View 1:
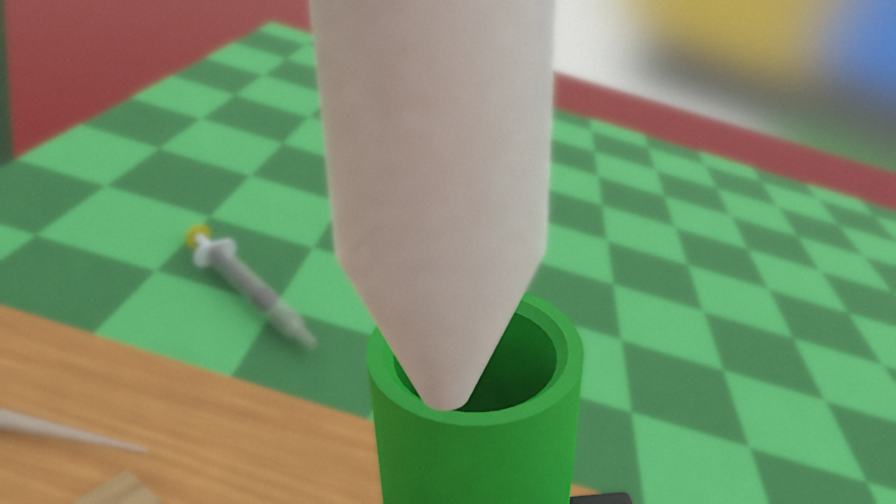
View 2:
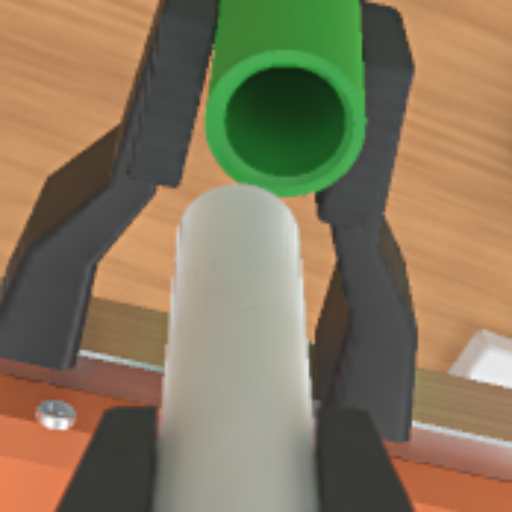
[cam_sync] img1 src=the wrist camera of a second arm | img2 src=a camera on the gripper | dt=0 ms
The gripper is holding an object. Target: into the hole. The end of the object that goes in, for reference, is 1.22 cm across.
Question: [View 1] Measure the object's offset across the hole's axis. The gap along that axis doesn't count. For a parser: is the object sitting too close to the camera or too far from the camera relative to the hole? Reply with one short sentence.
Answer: It is too close to the camera.
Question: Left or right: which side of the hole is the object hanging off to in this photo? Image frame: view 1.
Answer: left
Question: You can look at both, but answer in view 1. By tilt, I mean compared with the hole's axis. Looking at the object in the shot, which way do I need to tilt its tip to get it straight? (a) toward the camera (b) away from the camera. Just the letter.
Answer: b
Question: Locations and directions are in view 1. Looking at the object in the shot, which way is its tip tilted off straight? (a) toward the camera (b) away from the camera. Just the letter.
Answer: a
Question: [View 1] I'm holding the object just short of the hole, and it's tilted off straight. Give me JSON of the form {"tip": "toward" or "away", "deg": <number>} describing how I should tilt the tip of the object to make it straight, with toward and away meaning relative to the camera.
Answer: {"tip": "away", "deg": 6}
